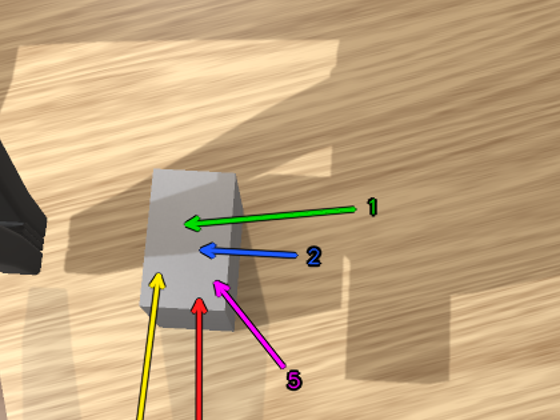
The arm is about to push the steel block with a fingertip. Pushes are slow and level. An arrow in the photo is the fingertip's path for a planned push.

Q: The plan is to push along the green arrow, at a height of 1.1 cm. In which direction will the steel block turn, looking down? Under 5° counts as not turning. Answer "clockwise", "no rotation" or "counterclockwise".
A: counterclockwise
